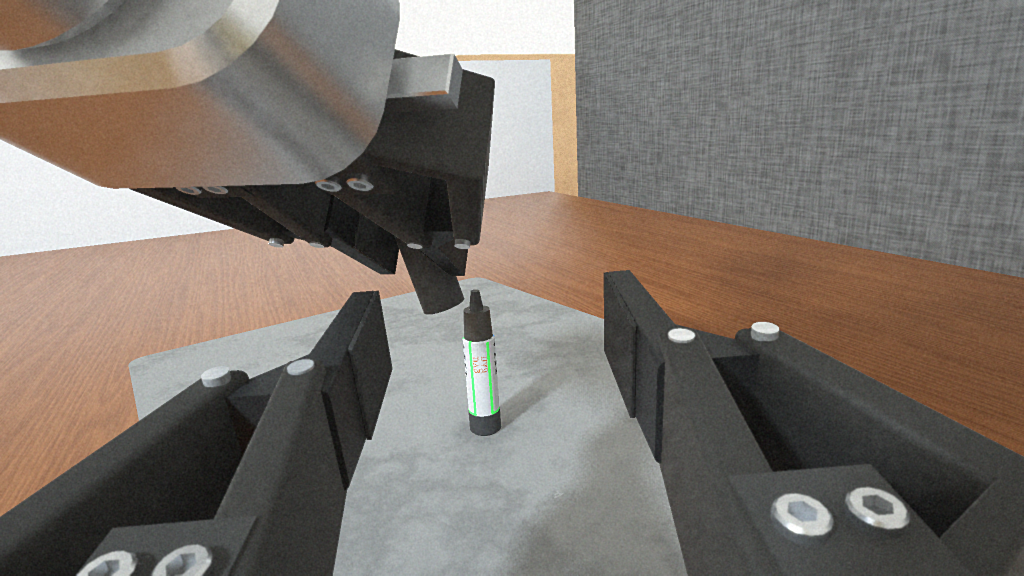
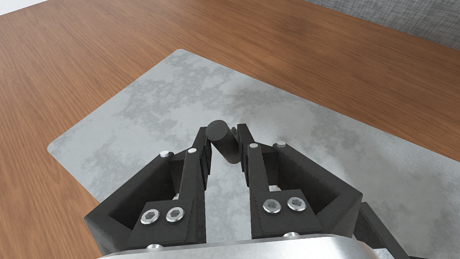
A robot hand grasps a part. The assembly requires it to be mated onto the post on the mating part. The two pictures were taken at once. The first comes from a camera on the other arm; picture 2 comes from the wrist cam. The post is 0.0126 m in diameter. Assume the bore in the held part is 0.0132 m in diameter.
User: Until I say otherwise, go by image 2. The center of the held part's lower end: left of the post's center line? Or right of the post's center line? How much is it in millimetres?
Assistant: 0.0 mm
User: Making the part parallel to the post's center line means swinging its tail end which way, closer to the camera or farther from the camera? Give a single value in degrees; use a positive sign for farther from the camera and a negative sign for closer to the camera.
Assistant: 2.1
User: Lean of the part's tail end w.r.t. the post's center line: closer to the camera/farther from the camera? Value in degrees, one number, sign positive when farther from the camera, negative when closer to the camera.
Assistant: -2.1
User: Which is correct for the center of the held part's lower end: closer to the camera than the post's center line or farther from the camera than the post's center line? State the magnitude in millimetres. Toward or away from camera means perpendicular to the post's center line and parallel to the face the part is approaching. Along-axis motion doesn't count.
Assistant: 29.7 mm closer
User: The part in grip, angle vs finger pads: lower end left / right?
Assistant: Right
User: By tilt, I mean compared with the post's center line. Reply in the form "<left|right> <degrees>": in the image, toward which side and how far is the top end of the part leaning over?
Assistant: left 15.4
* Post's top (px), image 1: (475,290)
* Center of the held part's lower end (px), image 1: (444,306)
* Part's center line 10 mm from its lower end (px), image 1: (435,281)
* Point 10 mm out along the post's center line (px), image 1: (473,268)
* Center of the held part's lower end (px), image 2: (234,155)
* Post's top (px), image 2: (233,128)
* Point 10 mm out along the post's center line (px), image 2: (233,122)
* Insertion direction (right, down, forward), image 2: [0.04, 0.56, 0.83]
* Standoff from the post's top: 3.0 mm
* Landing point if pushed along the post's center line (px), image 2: (234,156)
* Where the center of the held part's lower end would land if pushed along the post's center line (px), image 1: (445,313)
